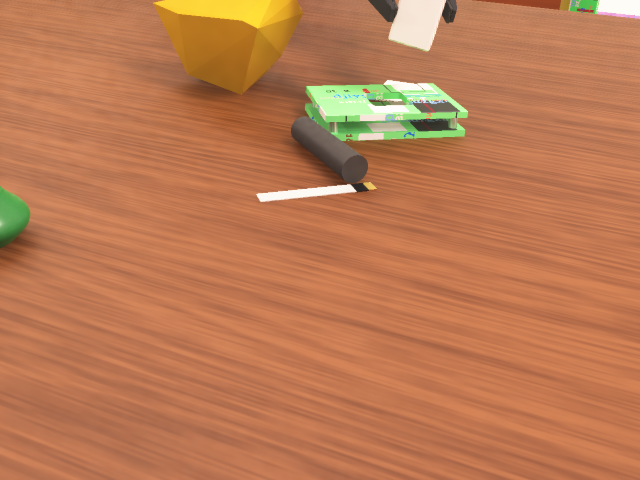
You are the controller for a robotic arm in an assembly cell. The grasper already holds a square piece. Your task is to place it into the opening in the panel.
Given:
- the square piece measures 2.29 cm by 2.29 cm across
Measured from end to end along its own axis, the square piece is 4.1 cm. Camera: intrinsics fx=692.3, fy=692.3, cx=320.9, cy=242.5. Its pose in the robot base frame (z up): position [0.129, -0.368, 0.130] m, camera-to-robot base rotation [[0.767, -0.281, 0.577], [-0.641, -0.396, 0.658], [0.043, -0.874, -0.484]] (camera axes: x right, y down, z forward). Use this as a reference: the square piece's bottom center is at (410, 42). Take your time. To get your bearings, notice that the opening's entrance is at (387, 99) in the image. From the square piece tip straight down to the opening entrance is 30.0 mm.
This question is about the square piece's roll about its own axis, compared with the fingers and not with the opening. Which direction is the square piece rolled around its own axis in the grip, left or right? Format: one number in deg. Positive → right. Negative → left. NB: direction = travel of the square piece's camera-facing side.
-26
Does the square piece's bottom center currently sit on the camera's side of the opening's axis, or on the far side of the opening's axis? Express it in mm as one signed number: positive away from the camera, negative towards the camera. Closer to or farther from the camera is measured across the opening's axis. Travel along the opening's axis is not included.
8
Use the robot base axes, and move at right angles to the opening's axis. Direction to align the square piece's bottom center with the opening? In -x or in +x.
-x
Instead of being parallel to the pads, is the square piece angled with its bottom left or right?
Left
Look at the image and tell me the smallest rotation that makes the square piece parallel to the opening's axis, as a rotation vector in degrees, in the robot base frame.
[-7, -9, 0]
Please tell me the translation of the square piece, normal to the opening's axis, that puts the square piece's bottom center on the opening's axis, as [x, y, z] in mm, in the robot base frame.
[-12.5, 0.9, 0.0]
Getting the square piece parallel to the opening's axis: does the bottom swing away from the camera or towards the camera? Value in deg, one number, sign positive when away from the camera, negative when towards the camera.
2
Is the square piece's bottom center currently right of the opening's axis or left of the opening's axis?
Right
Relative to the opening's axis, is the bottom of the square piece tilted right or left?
Left
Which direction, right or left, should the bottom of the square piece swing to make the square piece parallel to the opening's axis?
Right
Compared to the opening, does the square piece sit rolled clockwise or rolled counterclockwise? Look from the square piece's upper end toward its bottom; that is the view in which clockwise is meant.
Clockwise
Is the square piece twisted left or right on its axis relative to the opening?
Left
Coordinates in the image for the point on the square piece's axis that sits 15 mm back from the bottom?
(418, 15)
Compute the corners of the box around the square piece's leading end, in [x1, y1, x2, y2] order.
[389, 34, 430, 51]
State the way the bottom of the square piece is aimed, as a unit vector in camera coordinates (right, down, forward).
[-0.25, 0.85, 0.46]
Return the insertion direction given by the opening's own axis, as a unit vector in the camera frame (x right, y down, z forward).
[-0.04, 0.87, 0.48]
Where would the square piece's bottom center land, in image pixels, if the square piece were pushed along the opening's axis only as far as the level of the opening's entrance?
(404, 95)
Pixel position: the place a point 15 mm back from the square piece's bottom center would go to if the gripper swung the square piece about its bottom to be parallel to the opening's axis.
(412, 14)
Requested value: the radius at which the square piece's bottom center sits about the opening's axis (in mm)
13
